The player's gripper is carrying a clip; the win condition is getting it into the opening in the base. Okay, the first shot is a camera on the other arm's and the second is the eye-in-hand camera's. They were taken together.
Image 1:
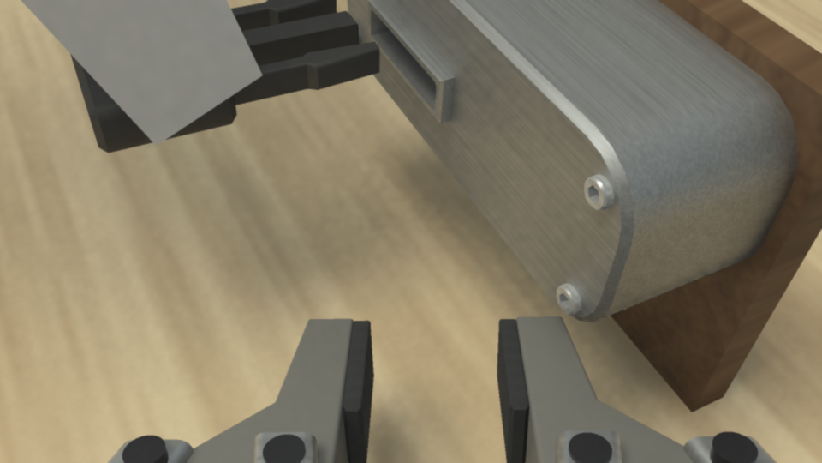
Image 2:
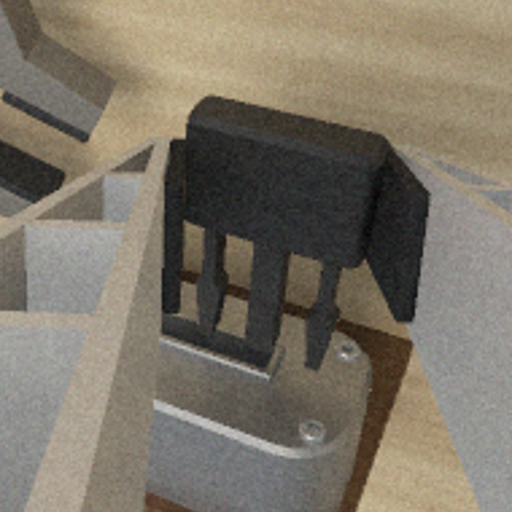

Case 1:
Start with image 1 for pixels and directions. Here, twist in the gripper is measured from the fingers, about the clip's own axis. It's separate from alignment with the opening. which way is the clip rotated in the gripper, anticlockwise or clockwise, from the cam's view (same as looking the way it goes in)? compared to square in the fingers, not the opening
clockwise
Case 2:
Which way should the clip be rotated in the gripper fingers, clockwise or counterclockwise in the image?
Counterclockwise
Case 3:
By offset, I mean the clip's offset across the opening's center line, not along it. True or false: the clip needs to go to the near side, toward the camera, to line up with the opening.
True
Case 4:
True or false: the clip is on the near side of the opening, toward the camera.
False
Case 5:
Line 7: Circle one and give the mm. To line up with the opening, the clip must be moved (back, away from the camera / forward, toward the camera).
Forward, toward the camera, 7.9 mm
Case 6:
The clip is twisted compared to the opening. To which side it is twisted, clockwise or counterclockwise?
Counterclockwise
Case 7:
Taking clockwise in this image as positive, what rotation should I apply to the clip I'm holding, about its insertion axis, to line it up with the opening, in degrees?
+2°
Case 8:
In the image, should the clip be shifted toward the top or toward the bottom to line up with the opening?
Toward the bottom
